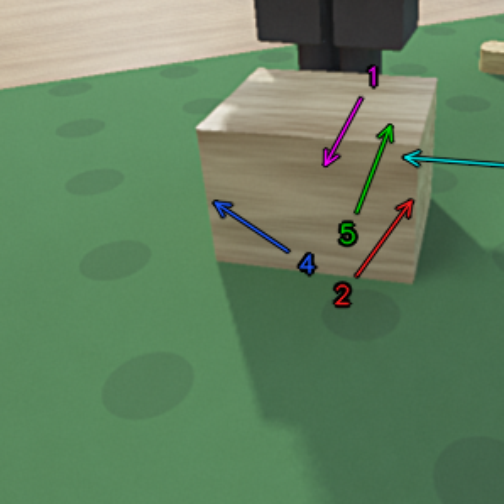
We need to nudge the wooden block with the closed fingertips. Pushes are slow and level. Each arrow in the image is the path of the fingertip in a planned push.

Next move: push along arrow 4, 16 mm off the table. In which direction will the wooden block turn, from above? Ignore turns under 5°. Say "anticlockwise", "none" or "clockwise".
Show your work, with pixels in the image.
The push goes from (287, 251) to (215, 203).
In the image, it goes mostly left.
The center of mass is at (329, 167). Projected to the push's height, it's at (329, 184).
The push's line passes below the center of mass.
Pushing left, below the center of mass, turns it clockwise.
Answer: clockwise
